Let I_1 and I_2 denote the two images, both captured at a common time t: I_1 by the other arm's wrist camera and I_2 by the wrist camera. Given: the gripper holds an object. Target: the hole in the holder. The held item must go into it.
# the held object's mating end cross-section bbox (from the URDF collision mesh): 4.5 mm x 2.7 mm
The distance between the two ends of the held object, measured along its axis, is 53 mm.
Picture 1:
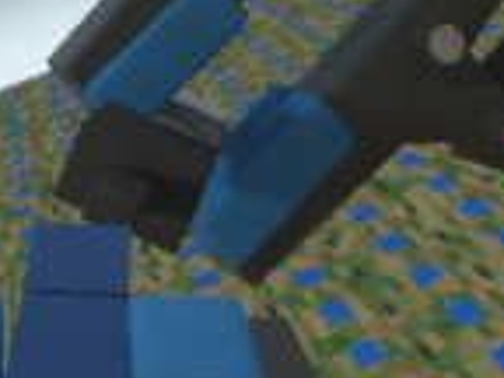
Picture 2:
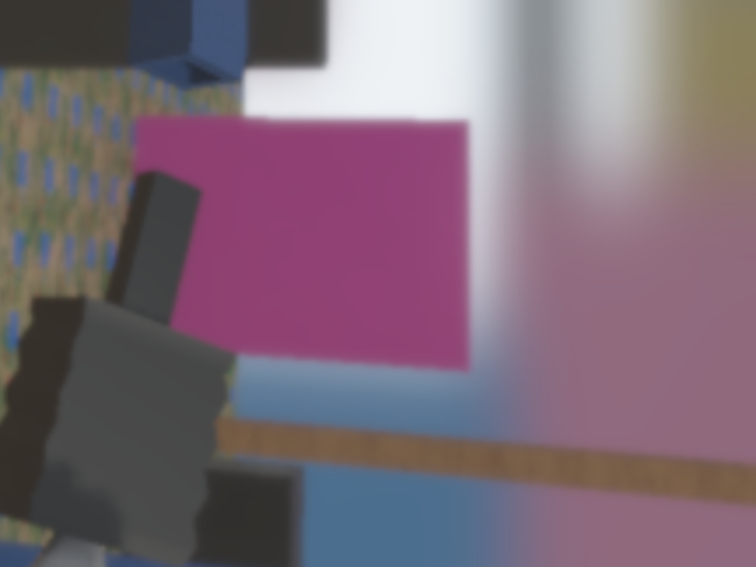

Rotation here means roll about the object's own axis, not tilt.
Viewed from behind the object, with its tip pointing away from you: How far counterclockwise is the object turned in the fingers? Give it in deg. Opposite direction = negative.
-29
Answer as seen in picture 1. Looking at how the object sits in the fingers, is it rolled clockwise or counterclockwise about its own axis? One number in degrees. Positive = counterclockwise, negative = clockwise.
+29
